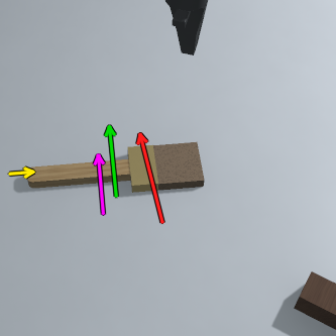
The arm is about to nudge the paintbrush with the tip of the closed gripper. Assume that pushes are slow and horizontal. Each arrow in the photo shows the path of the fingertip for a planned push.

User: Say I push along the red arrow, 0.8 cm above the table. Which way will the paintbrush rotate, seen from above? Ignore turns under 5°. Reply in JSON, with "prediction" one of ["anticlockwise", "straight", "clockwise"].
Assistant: {"prediction": "anticlockwise"}
